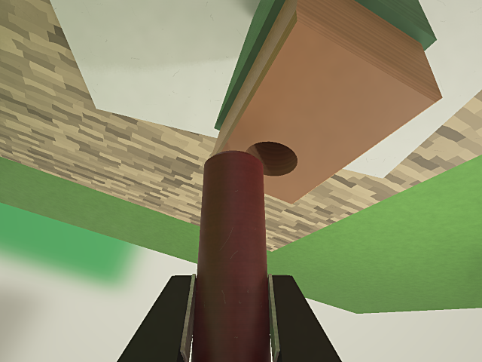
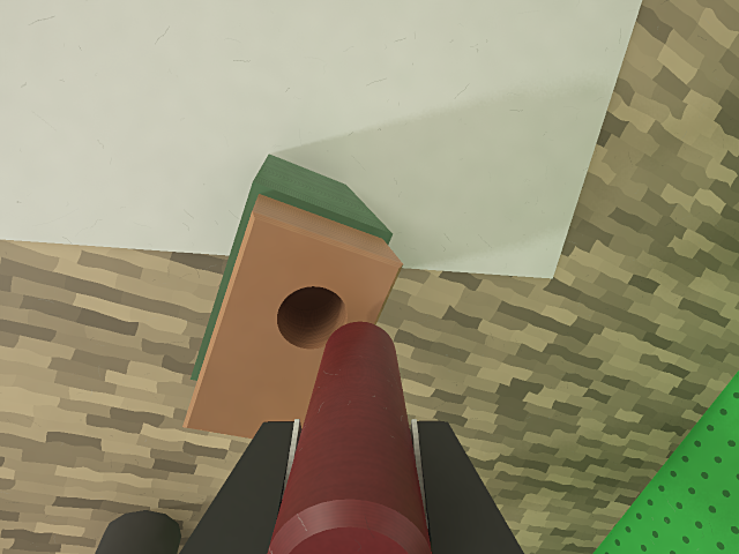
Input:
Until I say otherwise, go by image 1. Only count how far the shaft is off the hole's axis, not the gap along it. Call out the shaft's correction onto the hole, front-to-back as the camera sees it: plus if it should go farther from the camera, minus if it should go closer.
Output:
+6.5 mm

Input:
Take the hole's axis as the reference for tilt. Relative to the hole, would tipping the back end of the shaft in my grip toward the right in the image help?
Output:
No

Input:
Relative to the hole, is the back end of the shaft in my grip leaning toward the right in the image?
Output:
Yes

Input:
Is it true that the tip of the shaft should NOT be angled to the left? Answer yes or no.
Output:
yes

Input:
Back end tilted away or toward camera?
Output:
away

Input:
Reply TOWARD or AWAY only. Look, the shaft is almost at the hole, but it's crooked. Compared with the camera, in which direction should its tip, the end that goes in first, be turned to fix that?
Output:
AWAY

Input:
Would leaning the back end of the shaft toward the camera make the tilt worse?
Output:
No

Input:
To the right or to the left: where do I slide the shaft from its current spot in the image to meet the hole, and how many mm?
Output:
To the right, 13.6 mm

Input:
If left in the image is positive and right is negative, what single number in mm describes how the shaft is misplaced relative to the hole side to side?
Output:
+13.6 mm
